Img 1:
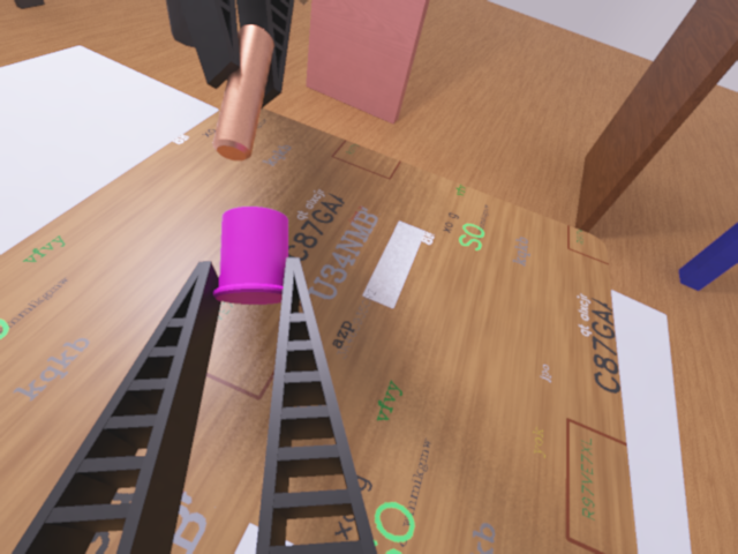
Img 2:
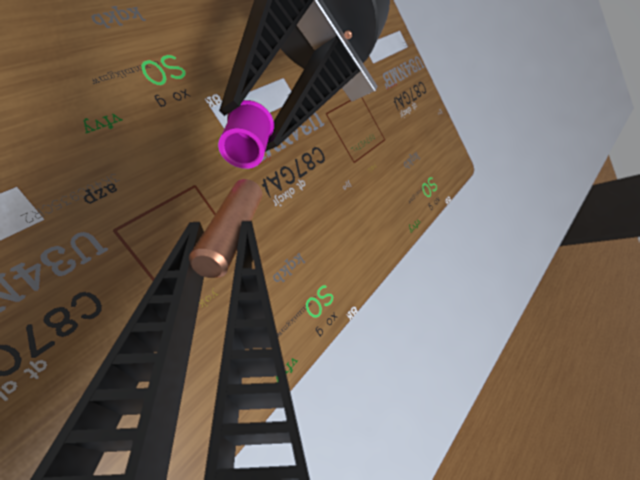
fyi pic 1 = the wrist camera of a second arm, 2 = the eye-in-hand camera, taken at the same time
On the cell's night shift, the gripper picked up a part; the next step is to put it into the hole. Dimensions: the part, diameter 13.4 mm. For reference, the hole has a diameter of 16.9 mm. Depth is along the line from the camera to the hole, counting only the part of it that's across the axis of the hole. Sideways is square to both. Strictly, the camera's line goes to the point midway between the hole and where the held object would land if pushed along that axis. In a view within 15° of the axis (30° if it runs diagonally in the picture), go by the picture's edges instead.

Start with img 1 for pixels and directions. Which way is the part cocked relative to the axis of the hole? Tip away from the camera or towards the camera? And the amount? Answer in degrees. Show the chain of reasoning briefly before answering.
Tip at (231, 153)
50 mm back along its center line: (256, 37)
If it were straight, that would be at (236, 37)
The difference has a component of 6.0 px towards the camera
At about 2.09 px/mm, that's 6.0 / 2.09 = 2.9 mm
Its back end leans asin(2.9 / 50) = 3° that way, so its tip points away from the camera
Answer: 3 degrees away

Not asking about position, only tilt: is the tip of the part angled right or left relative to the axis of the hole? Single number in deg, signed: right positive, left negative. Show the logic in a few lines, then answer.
Tip at (231, 153)
50 mm back along its center line: (256, 37)
If it were straight, that would be at (236, 37)
The difference has a component of 21.1 px right
At about 2.77 px/mm, that's 21.1 / 2.77 = 7.6 mm
Its back end leans asin(7.6 / 50) = 9° that way, so its tip points left
Answer: -9

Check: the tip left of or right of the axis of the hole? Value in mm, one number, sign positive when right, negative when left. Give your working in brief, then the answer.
Tip at (231, 153), hole at (255, 219)
Gap along the axis ≈ 24.7 mm
Pushed straight in, it lands at (228, 218)
Its miss has a component of 26.9 px left
Scale that way ≈ 3.06 px/mm
Offset = 26.9 / 3.06 = 8.8 mm
Answer: -8.8

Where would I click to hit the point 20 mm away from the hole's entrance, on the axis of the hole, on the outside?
(256, 167)

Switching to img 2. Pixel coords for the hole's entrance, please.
(241, 149)

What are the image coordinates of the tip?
(248, 190)

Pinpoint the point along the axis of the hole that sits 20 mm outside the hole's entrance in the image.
(233, 173)

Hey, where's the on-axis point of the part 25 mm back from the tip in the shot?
(230, 222)

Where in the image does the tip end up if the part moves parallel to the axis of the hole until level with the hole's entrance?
(256, 159)
